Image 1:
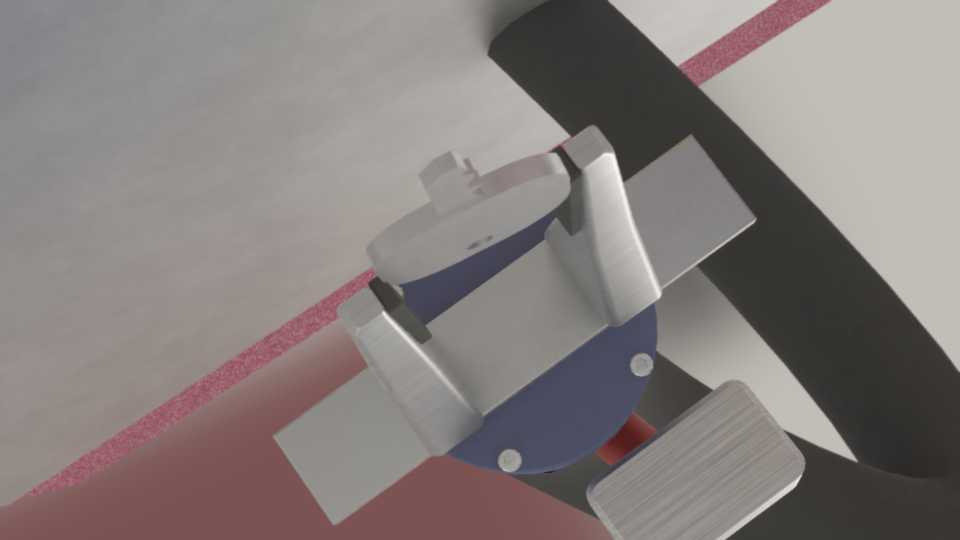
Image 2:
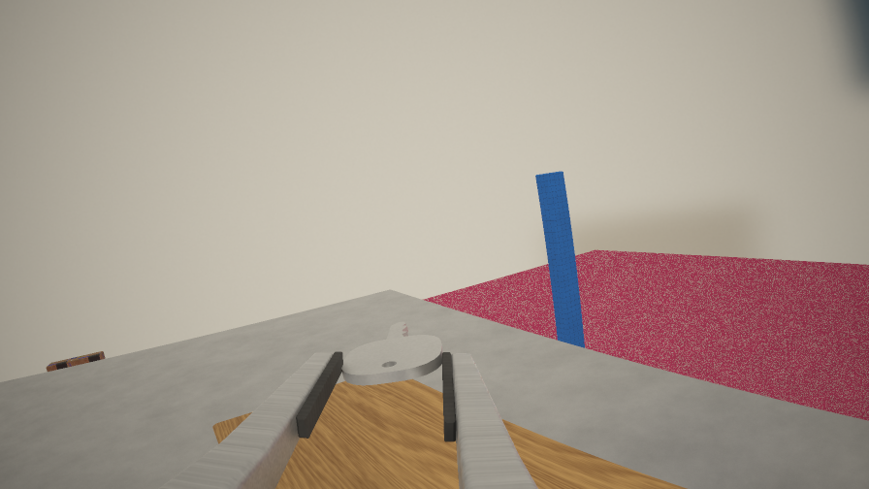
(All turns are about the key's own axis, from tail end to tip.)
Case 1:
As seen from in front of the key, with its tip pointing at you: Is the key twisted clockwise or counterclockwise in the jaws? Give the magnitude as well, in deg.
9° clockwise
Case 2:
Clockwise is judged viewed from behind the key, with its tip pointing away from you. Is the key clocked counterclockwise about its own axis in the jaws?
Yes
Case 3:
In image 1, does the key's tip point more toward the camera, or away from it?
Toward
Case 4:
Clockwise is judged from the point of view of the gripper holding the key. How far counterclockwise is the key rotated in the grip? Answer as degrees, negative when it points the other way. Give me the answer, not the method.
9
